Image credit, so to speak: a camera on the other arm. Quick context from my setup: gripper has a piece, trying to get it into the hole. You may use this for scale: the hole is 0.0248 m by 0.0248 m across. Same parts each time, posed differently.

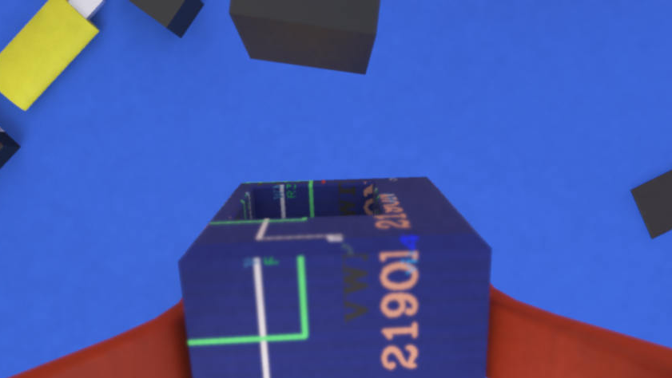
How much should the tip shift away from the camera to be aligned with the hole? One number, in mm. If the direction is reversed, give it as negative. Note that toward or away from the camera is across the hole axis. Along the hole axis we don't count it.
-6.6
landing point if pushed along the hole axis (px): (313, 190)
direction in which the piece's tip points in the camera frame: [-0.11, 0.99, -0.01]

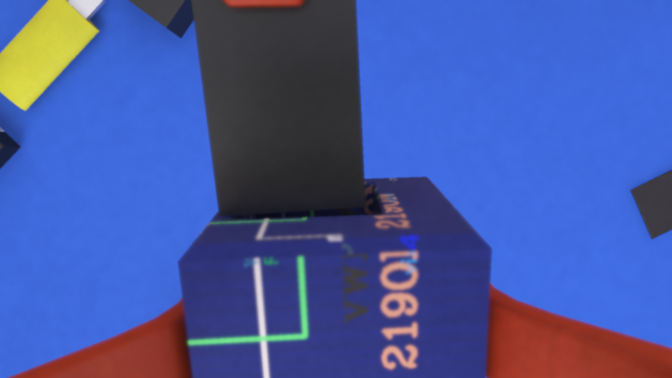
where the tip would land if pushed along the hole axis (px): (296, 199)
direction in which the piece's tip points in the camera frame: [0.04, 0.96, 0.28]

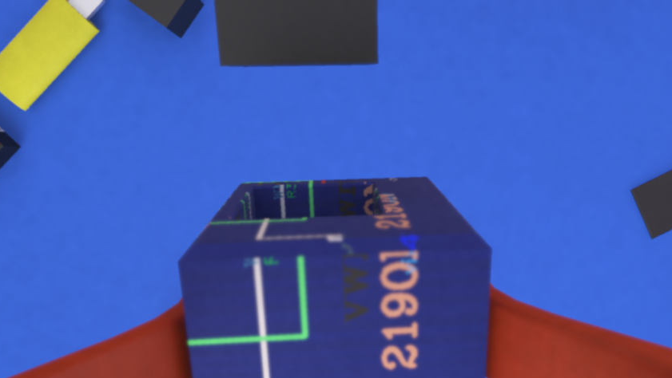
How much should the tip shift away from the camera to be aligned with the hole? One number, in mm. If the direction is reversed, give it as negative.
0.0
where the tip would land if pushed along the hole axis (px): (310, 198)
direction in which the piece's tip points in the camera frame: [0.02, 0.96, 0.28]

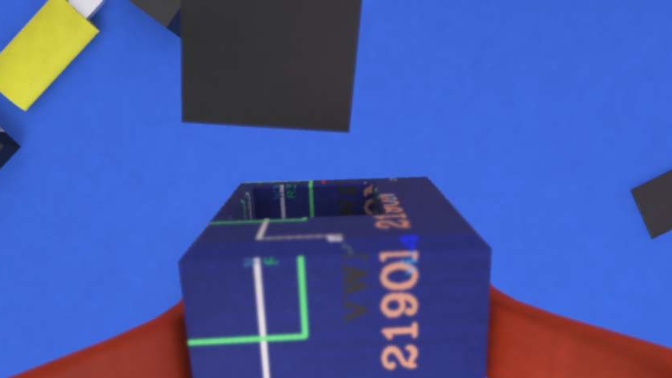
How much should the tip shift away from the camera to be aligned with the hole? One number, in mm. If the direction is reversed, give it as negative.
6.0
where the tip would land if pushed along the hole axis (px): (268, 209)
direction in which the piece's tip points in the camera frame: [-0.11, 0.94, 0.32]

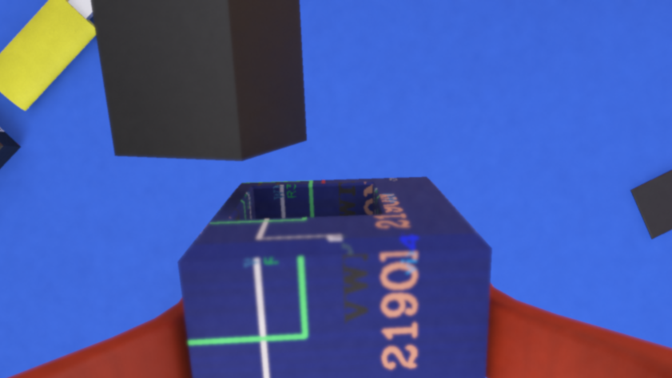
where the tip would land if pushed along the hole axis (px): (223, 200)
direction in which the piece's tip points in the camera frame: [0.02, 0.96, 0.28]

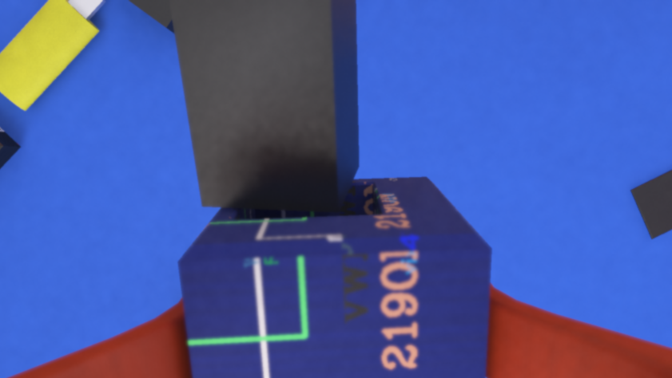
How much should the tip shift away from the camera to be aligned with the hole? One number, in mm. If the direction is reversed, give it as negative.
-3.0
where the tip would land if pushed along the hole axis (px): (288, 195)
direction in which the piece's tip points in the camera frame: [0.01, 0.91, 0.42]

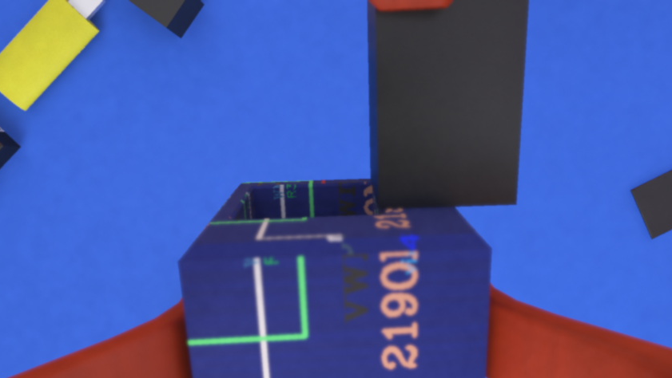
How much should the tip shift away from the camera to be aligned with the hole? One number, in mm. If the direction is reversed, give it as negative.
-3.2
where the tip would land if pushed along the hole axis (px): (435, 192)
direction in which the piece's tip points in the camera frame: [0.02, 0.96, 0.28]

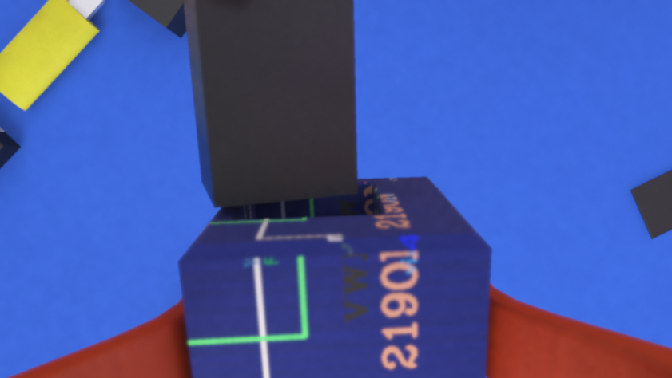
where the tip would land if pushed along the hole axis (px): (275, 199)
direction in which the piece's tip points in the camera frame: [0.01, 0.97, 0.26]
